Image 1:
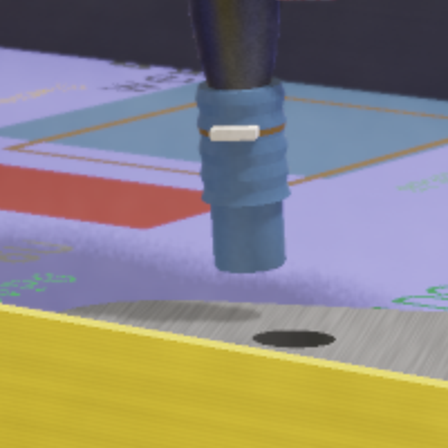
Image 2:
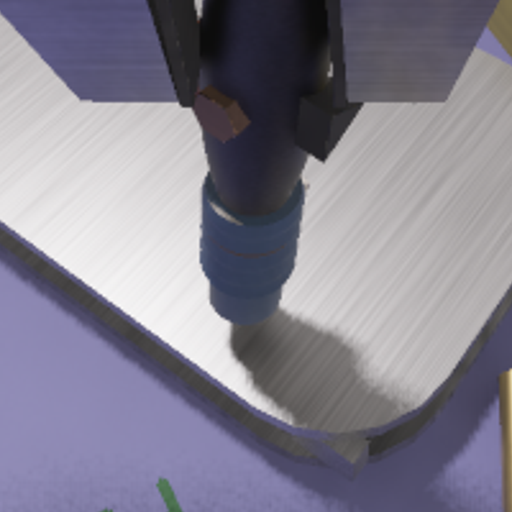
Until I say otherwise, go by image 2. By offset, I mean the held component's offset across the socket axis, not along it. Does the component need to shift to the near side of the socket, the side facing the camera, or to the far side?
far
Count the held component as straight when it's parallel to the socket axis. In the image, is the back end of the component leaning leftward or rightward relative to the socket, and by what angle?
Rightward, 5.2°
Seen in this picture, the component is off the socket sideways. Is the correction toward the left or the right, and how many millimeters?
Toward the right, 2.4 mm
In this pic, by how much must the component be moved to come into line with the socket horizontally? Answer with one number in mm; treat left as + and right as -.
-2.4 mm
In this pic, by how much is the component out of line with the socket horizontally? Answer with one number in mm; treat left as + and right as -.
+2.4 mm
